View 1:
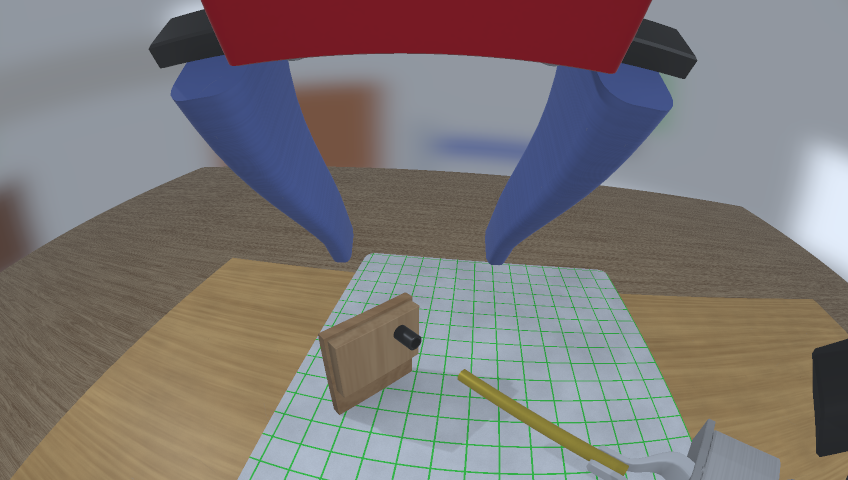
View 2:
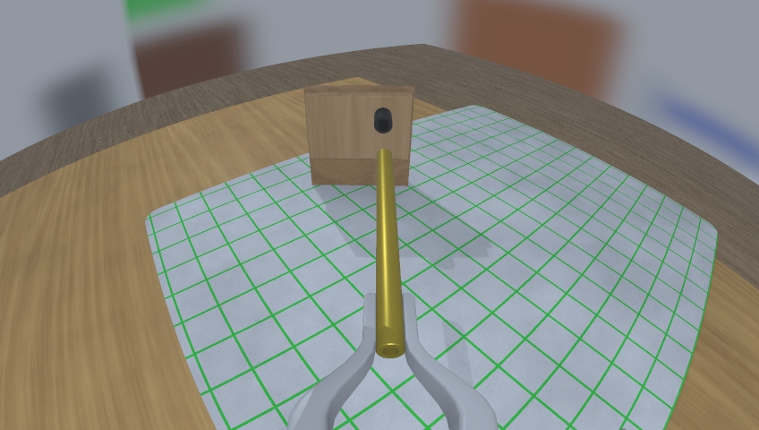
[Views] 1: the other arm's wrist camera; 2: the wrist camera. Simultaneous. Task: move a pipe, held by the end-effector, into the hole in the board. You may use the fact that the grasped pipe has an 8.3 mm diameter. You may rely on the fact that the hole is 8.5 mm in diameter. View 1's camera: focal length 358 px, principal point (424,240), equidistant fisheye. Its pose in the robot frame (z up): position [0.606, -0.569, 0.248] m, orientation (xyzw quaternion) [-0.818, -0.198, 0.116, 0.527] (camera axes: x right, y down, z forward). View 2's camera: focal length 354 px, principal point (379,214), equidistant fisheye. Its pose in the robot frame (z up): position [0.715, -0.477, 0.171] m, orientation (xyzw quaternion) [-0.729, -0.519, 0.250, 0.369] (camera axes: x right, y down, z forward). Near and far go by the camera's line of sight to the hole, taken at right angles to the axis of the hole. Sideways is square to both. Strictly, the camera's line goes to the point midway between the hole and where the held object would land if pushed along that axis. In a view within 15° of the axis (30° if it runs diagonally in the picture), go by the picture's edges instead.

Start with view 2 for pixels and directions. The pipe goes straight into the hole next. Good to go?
Yes. It's lined up and straight, so slide it straight in.
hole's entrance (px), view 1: (415,343)
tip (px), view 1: (461,374)
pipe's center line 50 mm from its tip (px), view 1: (527,416)
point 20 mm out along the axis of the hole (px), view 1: (436,357)
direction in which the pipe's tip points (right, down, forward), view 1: [-0.70, -0.31, 0.65]
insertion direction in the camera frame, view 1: [-0.70, -0.31, 0.65]
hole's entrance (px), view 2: (383,125)
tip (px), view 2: (384,155)
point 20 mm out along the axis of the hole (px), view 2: (383,138)
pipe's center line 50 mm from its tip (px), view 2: (386,212)
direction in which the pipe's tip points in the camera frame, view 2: [0.00, -0.60, 0.80]
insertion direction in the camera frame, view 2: [0.00, -0.60, 0.80]
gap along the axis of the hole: 42 mm
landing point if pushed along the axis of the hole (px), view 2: (383,125)
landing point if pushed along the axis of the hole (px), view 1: (415,343)
